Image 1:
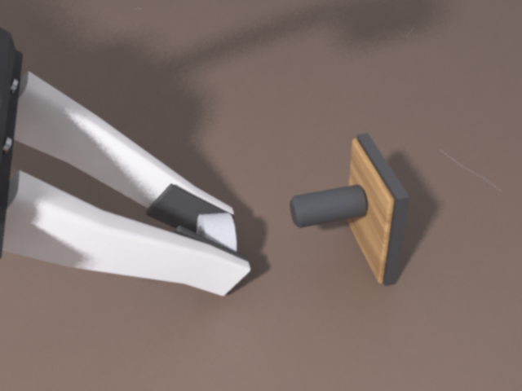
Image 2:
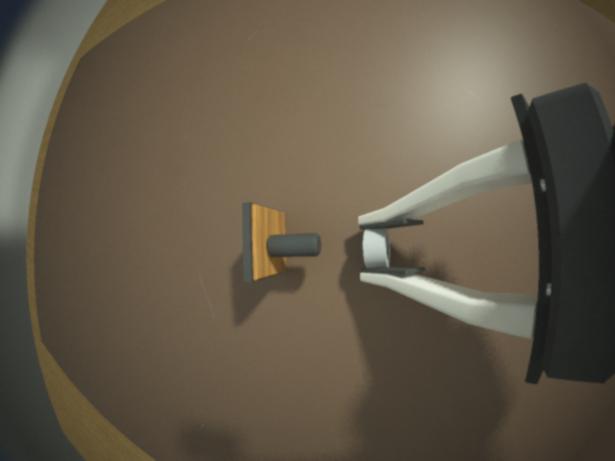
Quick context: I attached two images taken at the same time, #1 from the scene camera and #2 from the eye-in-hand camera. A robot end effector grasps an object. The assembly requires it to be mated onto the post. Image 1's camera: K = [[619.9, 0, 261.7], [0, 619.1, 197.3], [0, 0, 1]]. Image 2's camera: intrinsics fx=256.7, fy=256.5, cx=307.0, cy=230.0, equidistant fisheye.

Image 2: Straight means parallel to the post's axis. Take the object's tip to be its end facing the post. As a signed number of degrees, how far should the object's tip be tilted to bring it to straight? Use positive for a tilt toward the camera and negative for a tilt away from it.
+9°
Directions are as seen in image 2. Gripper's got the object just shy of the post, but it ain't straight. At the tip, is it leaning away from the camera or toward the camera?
Away
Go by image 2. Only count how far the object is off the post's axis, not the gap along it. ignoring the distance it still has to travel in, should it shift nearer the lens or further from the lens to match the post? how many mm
nearer the lens, 12.2 mm
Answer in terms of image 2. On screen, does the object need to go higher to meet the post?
Yes
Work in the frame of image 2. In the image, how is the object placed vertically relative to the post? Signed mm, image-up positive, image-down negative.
-3.2 mm
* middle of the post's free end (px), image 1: [293, 212]
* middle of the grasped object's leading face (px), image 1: [230, 240]
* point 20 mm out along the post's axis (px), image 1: [244, 221]
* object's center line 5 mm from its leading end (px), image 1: [218, 241]
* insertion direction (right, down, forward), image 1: [0.97, -0.17, 0.15]
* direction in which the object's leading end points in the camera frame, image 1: [0.96, -0.05, 0.26]
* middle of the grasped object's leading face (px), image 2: [367, 248]
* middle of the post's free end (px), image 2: [319, 244]
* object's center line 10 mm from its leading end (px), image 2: [384, 247]
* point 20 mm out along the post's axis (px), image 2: [355, 243]
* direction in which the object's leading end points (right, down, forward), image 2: [-0.91, 0.06, 0.42]
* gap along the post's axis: 25.5 mm
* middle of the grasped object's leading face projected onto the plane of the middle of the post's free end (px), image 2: [324, 250]
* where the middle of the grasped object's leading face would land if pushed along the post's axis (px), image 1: [290, 229]
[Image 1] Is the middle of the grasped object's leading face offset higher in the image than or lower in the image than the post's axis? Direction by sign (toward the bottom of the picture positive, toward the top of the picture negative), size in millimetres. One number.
6.5
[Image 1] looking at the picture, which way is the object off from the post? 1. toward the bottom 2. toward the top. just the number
1
